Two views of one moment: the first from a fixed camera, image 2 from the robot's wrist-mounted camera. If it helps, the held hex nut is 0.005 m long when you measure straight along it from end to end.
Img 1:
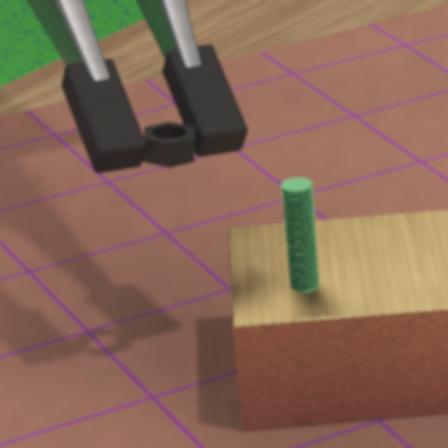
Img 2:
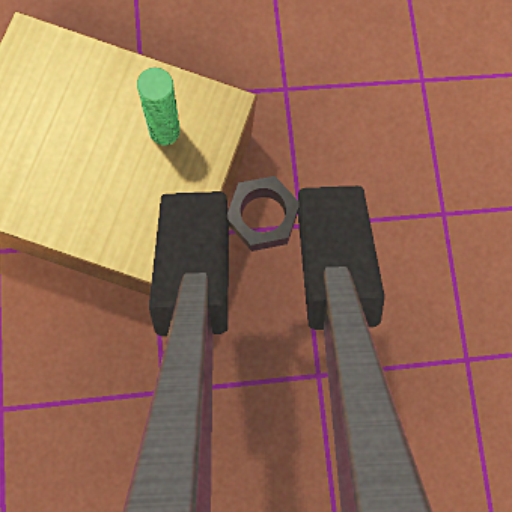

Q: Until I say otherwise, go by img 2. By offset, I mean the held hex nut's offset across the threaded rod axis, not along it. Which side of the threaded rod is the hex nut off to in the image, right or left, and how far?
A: Right, 16.3 mm

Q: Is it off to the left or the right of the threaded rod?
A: right

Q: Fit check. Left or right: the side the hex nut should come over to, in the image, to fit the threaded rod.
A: Left

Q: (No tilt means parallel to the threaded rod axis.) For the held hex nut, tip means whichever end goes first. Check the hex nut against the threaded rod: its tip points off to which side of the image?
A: Right

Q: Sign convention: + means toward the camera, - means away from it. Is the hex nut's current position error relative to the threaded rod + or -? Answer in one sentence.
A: The error is +.

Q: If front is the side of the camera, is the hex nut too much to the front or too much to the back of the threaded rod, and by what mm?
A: Too much to the front, 22.8 mm.
